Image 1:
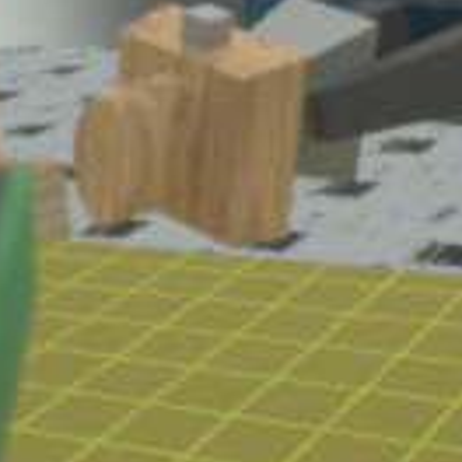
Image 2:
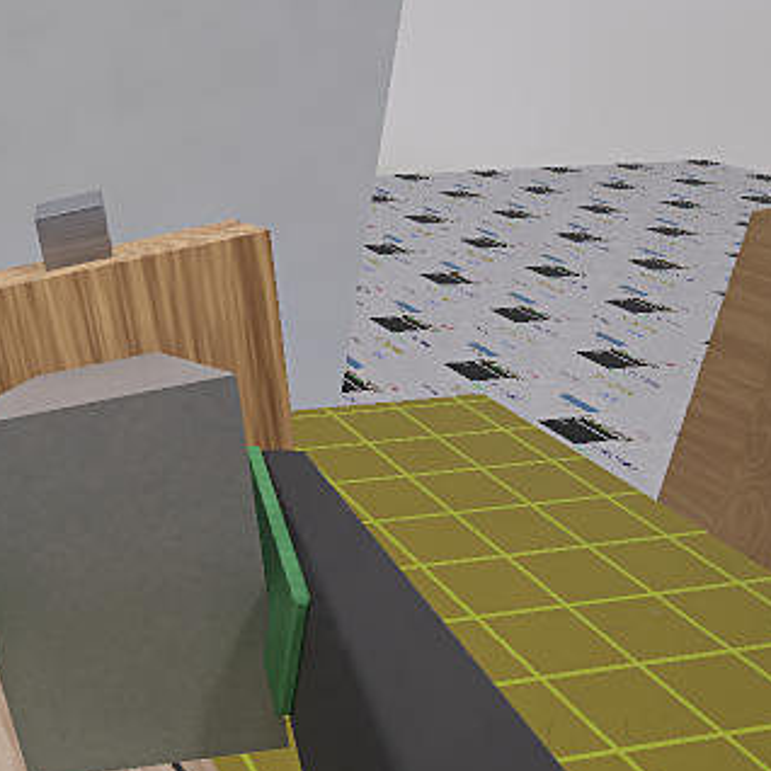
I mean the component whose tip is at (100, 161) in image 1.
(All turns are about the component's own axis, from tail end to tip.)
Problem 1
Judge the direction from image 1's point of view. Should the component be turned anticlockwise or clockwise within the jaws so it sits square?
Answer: Anticlockwise
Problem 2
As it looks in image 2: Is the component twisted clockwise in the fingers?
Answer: No
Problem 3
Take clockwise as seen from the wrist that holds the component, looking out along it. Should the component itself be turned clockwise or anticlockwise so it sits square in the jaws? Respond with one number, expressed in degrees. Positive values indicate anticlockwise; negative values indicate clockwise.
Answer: -13
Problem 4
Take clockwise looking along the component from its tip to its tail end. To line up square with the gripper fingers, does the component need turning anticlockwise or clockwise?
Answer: Anticlockwise
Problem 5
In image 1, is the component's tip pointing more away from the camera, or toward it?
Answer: Toward
